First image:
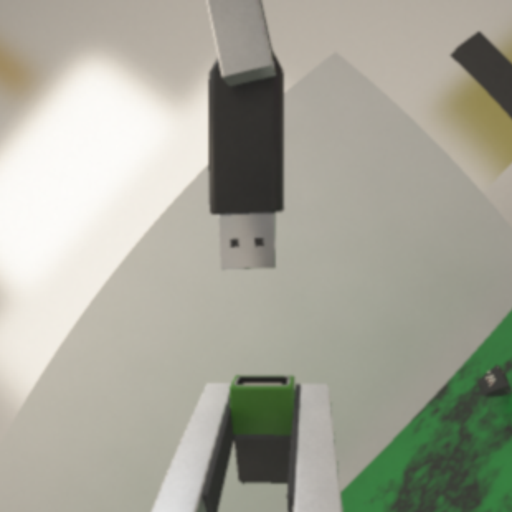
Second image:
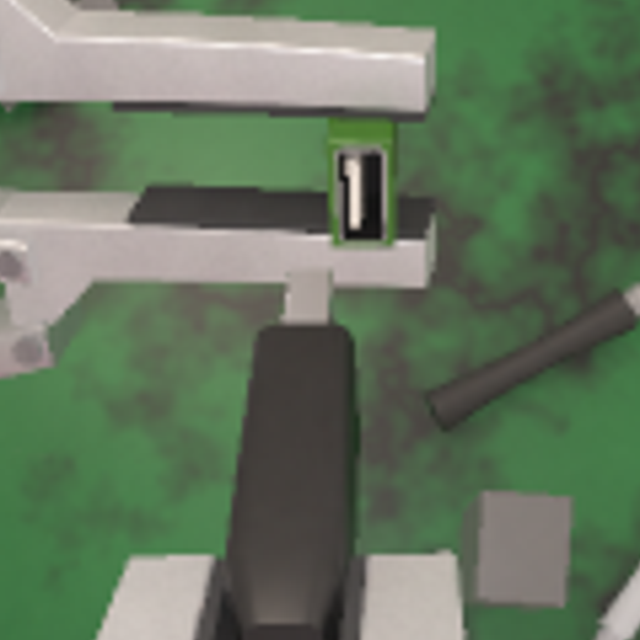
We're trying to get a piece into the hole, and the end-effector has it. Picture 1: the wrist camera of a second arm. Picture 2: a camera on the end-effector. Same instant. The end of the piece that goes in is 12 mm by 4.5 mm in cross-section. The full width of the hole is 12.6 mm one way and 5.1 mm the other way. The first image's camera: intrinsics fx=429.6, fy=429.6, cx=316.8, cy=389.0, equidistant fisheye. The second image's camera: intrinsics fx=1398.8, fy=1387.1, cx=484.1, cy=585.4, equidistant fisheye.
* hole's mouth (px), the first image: x=262, y=380
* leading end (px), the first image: x=249, y=267
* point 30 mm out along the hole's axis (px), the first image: x=257, y=258
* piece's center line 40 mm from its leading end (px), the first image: x=246, y=88
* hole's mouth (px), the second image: x=361, y=195
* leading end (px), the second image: x=314, y=316
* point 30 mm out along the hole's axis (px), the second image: x=354, y=333
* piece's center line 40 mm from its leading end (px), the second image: x=292, y=584
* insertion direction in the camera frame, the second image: [-0.05, -0.71, 0.71]
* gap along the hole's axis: 28.6 mm
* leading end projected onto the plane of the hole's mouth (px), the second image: x=326, y=187
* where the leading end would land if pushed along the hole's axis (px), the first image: x=254, y=387
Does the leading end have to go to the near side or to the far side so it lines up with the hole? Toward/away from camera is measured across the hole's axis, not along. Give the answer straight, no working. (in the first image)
far side
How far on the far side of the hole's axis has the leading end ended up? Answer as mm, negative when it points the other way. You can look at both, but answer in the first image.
-4.0
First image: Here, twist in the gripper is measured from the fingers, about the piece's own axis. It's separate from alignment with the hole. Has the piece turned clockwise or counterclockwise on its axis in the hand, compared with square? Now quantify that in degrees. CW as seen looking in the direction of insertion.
0°
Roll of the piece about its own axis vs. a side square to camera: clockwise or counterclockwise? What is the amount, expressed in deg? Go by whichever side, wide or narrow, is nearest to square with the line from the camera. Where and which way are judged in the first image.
clockwise, 9°
